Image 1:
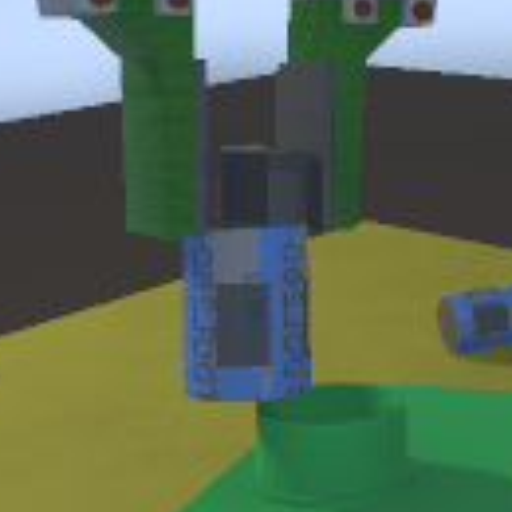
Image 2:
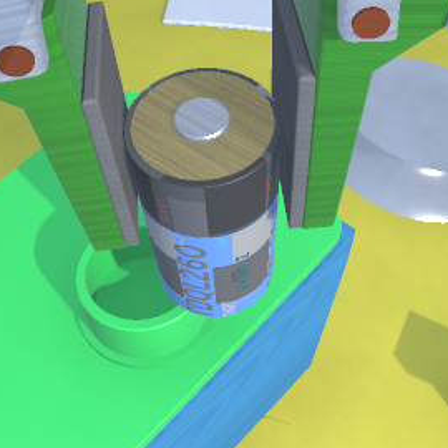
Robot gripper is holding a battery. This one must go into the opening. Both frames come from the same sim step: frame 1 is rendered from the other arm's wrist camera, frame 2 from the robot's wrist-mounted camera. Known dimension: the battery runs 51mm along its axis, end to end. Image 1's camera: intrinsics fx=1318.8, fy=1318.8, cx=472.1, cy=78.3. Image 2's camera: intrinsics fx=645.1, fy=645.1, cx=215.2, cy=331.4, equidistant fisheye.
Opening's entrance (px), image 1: (331, 402)
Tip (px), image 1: (248, 391)
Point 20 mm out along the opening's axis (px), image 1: (330, 309)
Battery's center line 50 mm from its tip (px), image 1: (243, 151)
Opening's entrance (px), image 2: (140, 270)
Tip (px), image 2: (216, 265)
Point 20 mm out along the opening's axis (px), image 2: (129, 218)
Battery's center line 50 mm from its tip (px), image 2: (202, 121)
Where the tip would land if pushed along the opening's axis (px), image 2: (216, 276)
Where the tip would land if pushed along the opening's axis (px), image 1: (248, 412)
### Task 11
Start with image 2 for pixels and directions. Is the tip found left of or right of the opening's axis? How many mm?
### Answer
Right, 17.7 mm
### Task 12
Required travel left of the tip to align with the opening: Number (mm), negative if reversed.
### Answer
+17.7
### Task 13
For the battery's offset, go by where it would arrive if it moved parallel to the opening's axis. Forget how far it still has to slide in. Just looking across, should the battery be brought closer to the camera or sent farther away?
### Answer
farther away
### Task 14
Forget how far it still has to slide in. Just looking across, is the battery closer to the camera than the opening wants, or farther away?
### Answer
closer
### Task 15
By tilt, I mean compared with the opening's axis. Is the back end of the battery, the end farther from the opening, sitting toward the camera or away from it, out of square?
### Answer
Toward the camera
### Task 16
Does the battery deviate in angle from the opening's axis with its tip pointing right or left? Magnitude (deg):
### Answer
Right, 3°
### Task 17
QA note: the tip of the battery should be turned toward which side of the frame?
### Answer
Left
